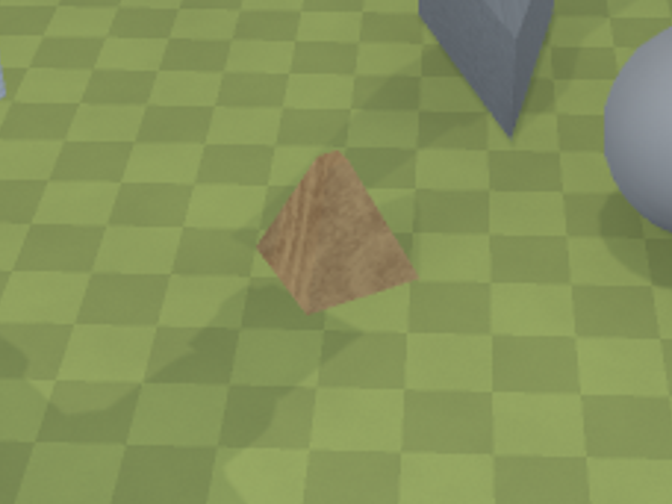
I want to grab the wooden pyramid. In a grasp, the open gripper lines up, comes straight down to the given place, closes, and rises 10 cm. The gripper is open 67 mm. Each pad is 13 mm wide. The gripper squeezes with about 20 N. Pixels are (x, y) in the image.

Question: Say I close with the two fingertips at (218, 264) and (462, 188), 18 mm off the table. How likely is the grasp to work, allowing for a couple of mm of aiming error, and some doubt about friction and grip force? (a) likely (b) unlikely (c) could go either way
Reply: a
